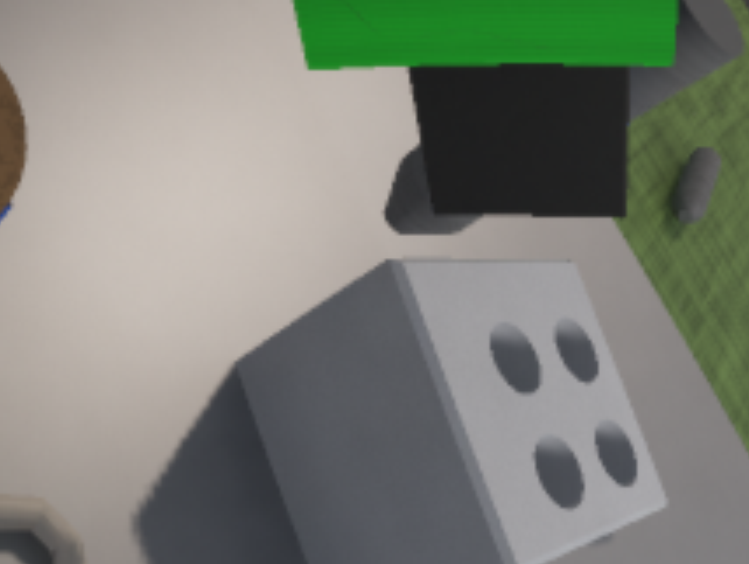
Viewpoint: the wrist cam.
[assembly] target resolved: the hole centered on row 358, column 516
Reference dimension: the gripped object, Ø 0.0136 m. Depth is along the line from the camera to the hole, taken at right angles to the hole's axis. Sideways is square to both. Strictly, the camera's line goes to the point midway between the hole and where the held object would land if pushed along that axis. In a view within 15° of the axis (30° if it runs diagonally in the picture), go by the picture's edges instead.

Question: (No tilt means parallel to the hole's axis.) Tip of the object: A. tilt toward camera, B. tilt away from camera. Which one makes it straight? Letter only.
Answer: A
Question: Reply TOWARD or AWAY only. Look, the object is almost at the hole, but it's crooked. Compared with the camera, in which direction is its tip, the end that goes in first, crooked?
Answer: AWAY
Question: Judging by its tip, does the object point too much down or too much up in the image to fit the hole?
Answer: down
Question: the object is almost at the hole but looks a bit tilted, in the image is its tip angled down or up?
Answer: its tip is angled down.
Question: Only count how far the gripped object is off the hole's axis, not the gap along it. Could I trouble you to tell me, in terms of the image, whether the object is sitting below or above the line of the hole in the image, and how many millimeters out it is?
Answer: Above, 28.7 mm
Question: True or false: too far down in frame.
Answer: False
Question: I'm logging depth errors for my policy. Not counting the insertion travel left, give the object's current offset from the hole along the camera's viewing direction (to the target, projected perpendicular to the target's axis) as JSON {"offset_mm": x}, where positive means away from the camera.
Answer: {"offset_mm": -25.8}
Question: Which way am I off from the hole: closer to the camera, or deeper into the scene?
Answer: Closer to the camera.
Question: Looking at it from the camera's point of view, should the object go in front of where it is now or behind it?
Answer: behind
